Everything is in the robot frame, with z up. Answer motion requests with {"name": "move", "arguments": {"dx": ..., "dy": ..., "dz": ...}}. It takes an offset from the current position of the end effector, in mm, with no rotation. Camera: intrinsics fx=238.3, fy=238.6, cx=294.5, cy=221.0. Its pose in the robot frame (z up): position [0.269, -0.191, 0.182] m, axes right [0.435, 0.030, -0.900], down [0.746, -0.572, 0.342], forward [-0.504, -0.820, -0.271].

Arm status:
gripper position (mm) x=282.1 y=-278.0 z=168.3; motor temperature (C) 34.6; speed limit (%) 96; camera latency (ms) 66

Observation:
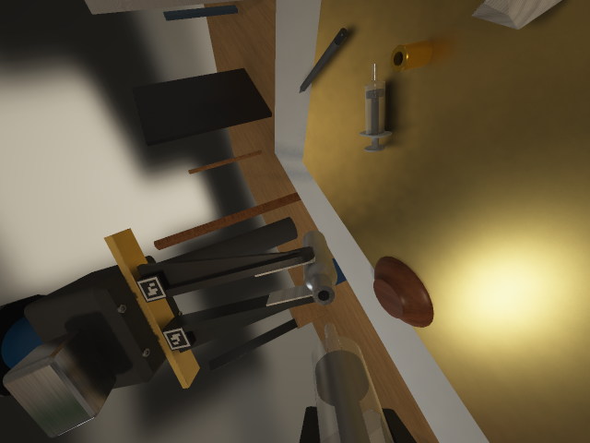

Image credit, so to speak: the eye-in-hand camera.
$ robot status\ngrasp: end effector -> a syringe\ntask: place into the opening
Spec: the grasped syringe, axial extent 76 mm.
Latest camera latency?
66 ms

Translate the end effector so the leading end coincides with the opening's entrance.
{"name": "move", "arguments": {"dx": -16.2, "dy": -16.2, "dz": -8.9}}
